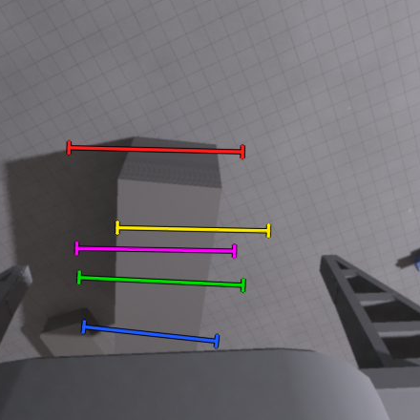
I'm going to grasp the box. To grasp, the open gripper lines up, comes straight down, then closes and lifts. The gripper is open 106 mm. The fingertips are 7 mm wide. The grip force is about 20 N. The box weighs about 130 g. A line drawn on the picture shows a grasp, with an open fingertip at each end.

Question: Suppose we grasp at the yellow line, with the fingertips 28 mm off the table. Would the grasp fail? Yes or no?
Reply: No
